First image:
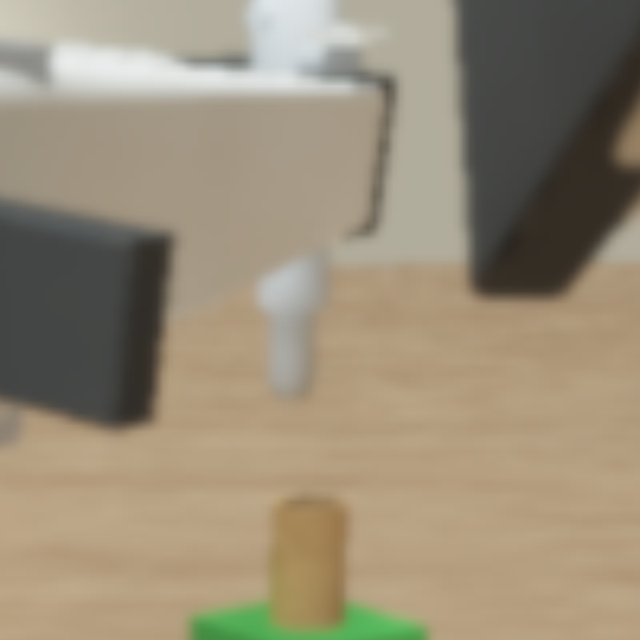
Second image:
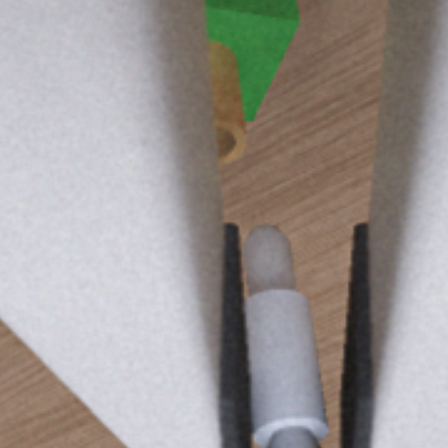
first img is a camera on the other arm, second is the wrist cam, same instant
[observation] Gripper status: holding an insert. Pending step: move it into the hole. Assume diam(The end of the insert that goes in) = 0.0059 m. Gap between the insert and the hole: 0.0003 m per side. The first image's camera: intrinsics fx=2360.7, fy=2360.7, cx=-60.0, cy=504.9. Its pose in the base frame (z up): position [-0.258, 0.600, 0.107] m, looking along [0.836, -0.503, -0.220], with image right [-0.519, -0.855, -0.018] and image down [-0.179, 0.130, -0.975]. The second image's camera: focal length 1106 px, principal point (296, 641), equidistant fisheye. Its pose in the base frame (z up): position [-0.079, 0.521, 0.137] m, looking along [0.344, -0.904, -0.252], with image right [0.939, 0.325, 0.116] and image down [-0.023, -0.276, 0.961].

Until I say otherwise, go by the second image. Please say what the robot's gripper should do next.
Move the insert 5.4 mm to the left and 4.8 mm nearer to the camera. Then slide it straight in.
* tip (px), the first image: (291, 397)
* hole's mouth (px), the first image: (309, 503)
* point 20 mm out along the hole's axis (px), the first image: (312, 338)
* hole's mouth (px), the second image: (210, 144)
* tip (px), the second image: (264, 233)
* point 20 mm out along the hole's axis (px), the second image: (223, 271)
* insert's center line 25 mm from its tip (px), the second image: (287, 409)
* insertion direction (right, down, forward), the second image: [-0.12, -0.96, 0.25]
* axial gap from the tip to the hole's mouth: 11.7 mm
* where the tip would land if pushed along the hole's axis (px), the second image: (255, 162)
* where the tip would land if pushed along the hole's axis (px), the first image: (290, 490)
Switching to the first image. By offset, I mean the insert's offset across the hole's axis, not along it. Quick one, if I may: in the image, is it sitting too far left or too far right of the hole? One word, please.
left
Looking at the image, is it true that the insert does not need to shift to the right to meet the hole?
No
